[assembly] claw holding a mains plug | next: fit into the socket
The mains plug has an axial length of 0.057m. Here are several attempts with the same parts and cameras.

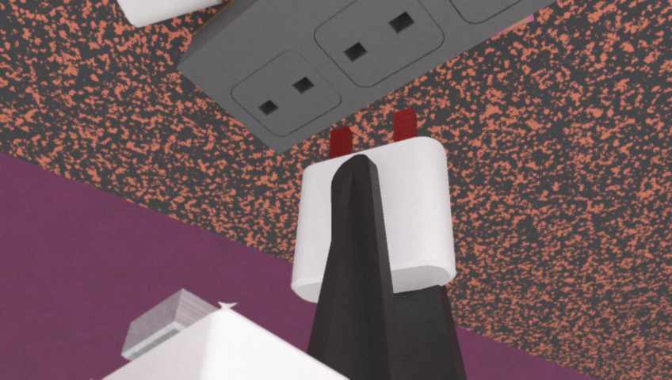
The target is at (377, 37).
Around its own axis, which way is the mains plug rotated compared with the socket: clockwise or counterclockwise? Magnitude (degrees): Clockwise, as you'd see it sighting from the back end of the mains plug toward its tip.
clockwise, 15 degrees
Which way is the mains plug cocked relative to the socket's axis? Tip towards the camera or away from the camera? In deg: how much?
towards, 6 degrees
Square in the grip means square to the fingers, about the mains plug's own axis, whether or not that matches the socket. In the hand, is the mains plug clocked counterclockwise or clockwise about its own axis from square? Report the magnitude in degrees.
clockwise, 15 degrees
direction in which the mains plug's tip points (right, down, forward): [0.05, -0.83, 0.56]
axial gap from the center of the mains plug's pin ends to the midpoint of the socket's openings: 46.8 mm

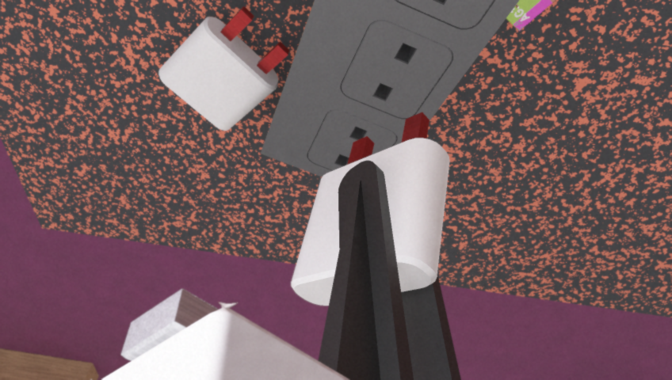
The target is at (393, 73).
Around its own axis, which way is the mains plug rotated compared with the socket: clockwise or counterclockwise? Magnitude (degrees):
clockwise, 29 degrees
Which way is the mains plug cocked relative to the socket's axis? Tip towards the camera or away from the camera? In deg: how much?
0 degrees
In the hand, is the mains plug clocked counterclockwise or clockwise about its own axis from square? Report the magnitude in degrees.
0 degrees
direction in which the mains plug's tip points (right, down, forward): [0.21, -0.79, 0.58]
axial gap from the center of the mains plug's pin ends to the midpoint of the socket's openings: 42.2 mm

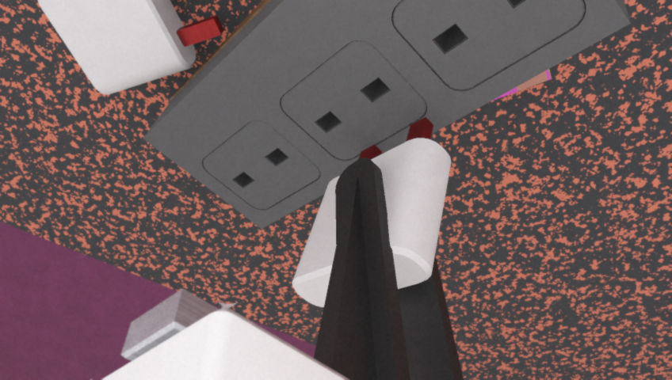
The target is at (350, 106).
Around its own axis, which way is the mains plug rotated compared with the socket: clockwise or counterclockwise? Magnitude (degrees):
clockwise, 1 degree
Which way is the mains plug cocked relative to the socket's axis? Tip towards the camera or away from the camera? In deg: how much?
towards, 3 degrees
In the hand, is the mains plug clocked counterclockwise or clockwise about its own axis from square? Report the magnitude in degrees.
counterclockwise, 5 degrees
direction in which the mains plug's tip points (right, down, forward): [0.26, -0.74, 0.63]
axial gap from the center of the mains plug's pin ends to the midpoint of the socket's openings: 2.1 mm
